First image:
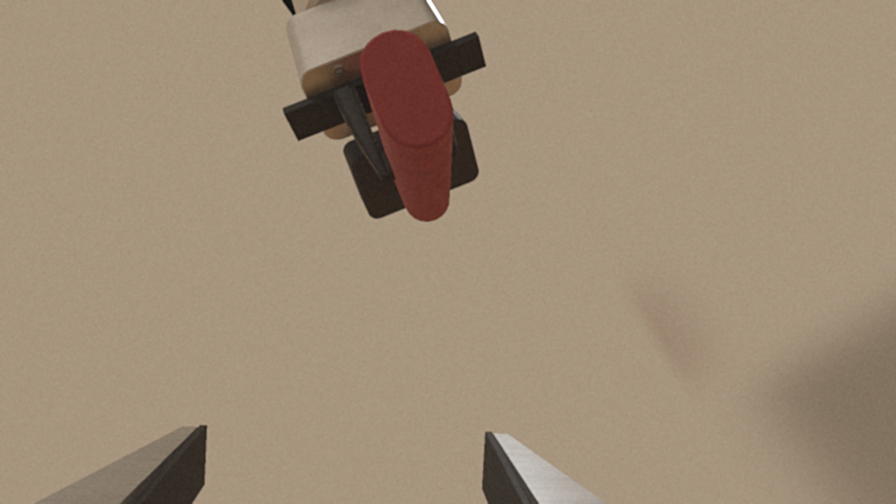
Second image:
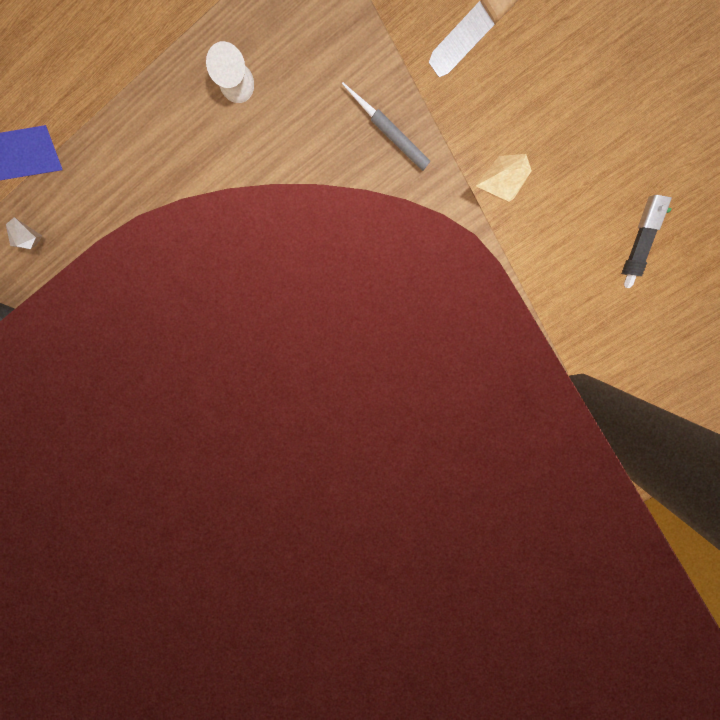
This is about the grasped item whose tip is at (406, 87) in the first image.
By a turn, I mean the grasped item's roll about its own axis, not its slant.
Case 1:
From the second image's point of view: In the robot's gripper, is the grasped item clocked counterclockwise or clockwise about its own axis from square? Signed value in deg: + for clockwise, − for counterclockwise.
1
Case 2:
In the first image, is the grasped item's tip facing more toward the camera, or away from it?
Toward
